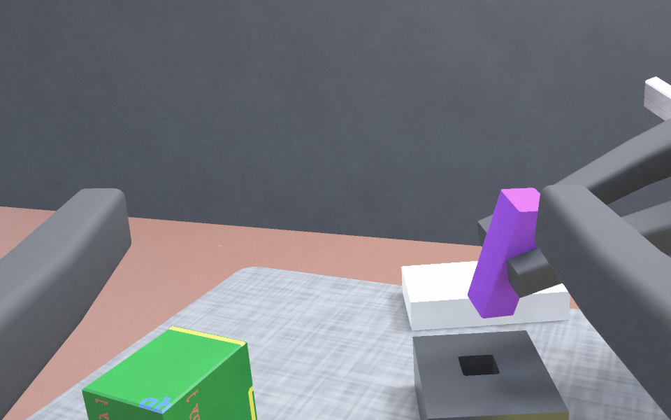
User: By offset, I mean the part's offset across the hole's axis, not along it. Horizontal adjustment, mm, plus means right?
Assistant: -4.4 mm
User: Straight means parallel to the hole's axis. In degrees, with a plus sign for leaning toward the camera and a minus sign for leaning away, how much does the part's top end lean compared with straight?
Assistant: +12.8°
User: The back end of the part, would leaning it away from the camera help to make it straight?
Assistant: Yes
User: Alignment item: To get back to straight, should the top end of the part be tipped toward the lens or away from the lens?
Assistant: The top end should be tipped 12.8° away from the lens.
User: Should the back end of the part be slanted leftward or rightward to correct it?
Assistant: It should be slanted leftward.
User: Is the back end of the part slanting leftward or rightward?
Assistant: It slants rightward.
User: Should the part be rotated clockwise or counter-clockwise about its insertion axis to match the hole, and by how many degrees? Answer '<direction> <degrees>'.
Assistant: clockwise 17.6
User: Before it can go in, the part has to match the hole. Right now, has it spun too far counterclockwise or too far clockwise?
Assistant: counterclockwise
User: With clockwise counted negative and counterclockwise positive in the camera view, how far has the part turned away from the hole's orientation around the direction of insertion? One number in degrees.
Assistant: +17.6°
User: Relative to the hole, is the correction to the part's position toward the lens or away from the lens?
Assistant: Toward the lens
